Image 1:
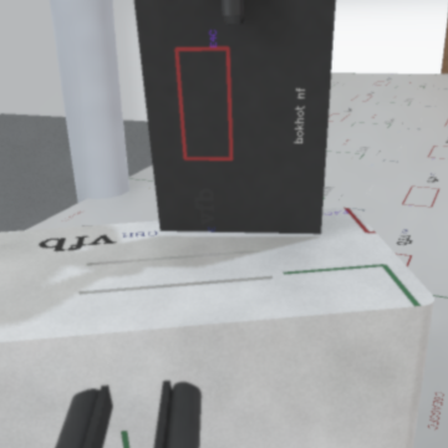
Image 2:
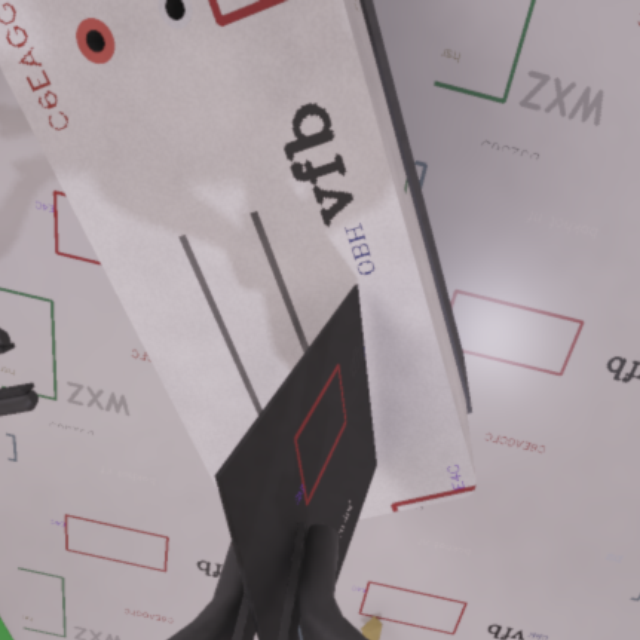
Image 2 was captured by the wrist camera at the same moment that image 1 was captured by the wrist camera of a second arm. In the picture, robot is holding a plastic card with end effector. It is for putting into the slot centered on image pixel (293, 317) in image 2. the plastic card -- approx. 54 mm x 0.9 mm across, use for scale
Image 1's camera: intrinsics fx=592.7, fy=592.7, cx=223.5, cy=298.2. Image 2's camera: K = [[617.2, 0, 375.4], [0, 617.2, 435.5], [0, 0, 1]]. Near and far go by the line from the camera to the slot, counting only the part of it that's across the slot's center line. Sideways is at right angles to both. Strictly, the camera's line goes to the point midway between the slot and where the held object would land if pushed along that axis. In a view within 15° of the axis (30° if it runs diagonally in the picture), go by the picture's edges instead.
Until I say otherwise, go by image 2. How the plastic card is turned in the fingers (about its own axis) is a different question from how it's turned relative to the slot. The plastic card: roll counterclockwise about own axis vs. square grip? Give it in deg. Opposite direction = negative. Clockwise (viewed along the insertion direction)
0

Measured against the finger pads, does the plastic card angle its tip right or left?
right

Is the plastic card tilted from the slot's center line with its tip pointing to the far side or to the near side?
near side

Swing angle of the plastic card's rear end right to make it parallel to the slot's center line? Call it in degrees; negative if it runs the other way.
6

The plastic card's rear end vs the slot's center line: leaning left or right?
left

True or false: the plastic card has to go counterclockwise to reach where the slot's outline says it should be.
True.

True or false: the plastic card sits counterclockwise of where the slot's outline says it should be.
False.

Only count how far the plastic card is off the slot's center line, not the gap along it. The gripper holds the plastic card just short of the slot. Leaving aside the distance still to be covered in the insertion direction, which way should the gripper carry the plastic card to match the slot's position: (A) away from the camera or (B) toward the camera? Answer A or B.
B

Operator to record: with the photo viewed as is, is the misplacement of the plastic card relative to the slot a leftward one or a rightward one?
Rightward

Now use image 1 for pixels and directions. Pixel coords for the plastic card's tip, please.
[239, 232]

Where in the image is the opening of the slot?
[174, 257]

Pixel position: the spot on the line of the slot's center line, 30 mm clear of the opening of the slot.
[166, 162]

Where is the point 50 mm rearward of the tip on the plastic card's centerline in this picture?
[235, 78]

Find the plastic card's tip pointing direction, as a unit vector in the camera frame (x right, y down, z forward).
[0.04, 0.82, 0.57]

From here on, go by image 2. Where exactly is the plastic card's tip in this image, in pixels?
[367, 381]

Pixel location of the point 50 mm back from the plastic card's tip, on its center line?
[317, 487]

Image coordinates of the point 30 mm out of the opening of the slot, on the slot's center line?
[268, 361]

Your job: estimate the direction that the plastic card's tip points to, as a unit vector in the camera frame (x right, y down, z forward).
[0.19, -0.51, 0.84]

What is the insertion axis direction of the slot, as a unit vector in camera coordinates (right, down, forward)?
[0.07, -0.49, 0.87]

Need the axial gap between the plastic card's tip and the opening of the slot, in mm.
1 mm

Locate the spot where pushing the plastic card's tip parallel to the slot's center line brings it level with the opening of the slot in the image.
[367, 379]

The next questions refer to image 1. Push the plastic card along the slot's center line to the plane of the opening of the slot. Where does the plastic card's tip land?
[239, 236]
